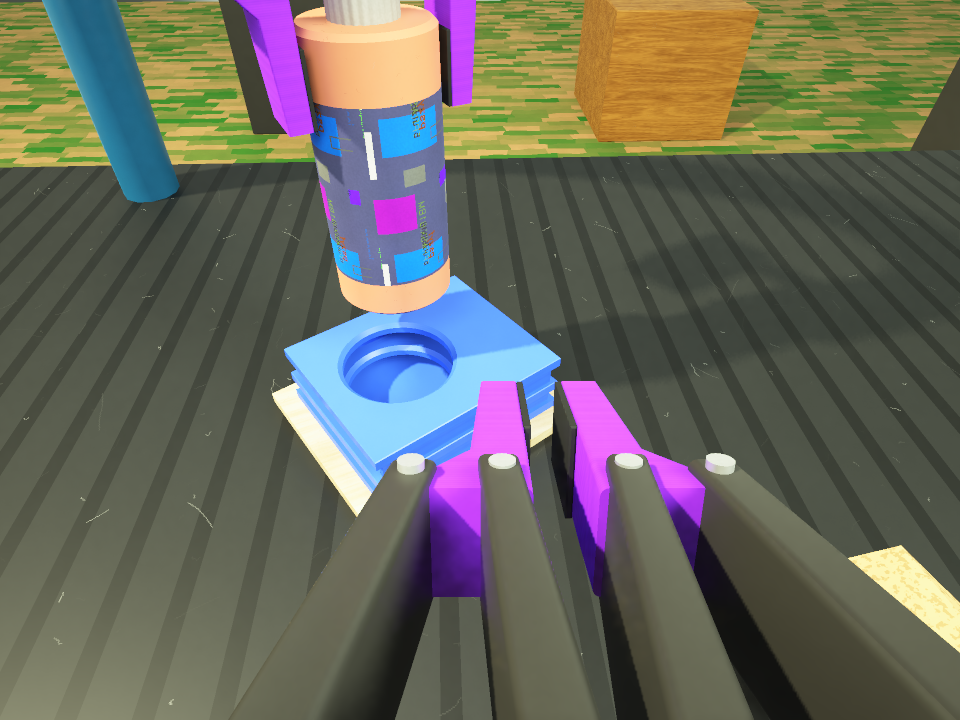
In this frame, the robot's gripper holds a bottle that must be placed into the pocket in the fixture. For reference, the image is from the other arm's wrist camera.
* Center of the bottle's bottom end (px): (396, 284)
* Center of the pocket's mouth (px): (397, 359)
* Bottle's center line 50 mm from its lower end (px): (383, 181)
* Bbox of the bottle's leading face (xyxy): [346, 257, 446, 314]
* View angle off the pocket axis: 47°
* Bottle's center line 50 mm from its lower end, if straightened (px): (385, 182)
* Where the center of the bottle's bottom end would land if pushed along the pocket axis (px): (401, 332)
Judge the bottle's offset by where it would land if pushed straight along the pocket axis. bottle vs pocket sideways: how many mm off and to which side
3.4 mm, right
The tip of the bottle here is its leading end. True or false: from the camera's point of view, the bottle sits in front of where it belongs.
False
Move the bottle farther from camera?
No
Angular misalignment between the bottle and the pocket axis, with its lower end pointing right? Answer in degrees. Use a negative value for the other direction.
0
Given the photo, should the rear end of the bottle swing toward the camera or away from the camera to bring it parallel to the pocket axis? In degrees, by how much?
Toward, 1°
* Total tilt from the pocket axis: 1°
